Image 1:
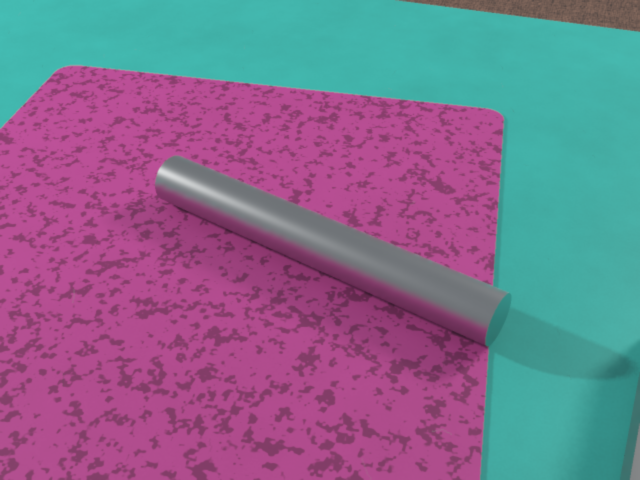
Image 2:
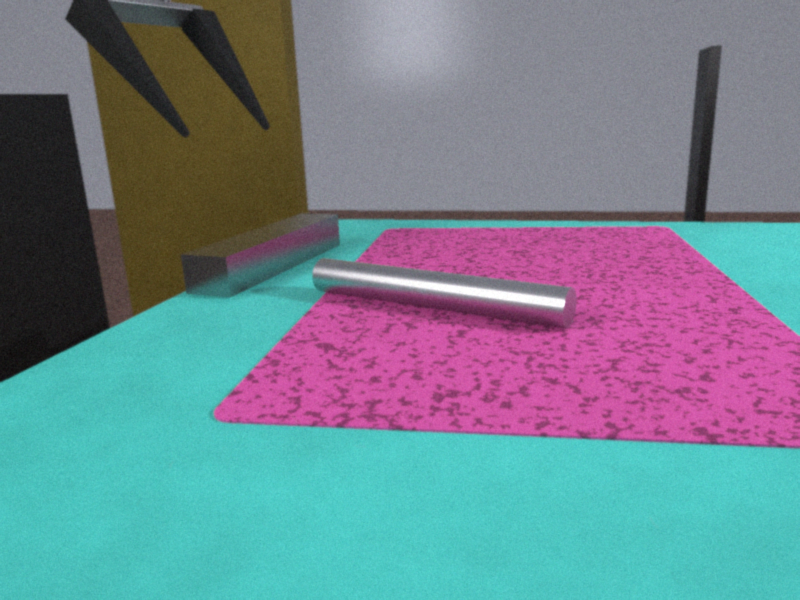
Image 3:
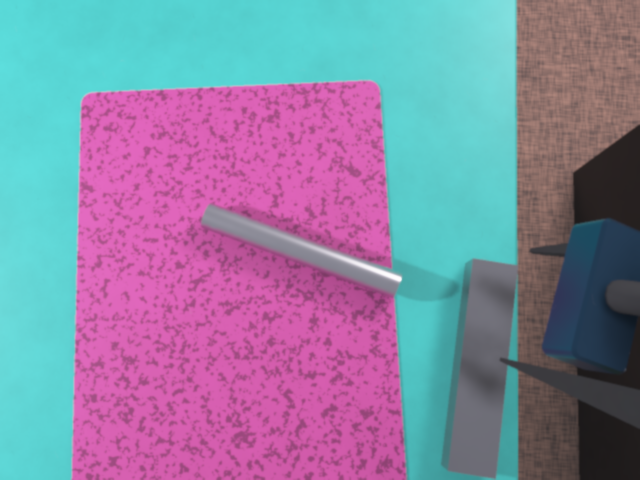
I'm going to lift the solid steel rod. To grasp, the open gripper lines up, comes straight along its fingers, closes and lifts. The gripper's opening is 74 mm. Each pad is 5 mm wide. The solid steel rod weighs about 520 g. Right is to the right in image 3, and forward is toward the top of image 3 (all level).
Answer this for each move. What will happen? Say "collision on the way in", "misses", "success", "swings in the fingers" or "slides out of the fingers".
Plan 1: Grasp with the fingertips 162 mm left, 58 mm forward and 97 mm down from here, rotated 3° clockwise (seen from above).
success
